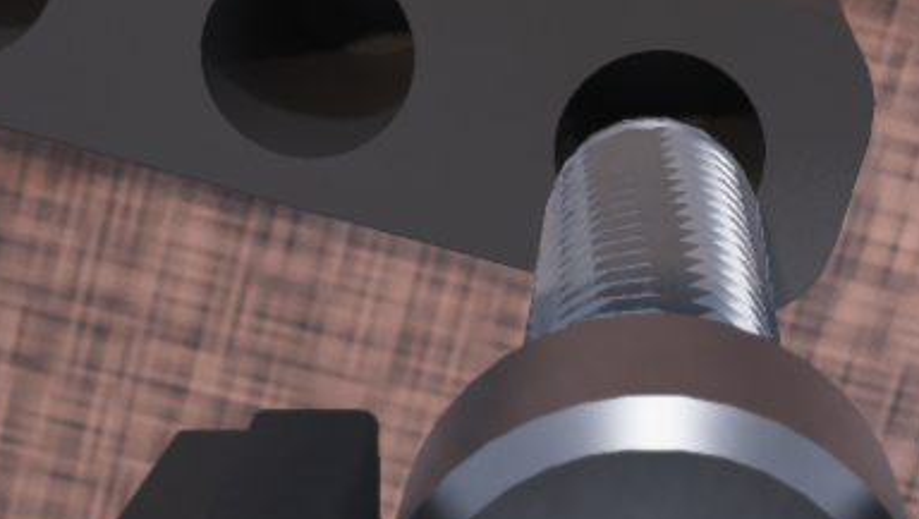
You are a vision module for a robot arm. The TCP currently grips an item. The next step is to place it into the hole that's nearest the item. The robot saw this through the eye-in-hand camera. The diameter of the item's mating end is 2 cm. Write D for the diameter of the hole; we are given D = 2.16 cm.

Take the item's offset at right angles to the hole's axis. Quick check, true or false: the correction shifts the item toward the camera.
True
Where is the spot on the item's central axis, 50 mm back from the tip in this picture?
(651, 437)
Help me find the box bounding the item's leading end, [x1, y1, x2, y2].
[555, 124, 748, 309]
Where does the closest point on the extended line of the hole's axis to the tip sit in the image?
(660, 206)
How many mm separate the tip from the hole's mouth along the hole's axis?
18.2 mm
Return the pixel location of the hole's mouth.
(659, 153)
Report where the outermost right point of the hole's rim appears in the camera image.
(765, 152)
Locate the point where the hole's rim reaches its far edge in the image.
(660, 254)
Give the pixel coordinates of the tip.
(652, 217)
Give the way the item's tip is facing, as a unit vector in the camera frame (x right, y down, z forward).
[-0.01, -0.19, 0.98]
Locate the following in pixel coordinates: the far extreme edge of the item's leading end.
(652, 309)
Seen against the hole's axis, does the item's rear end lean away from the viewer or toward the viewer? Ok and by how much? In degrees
0 deg
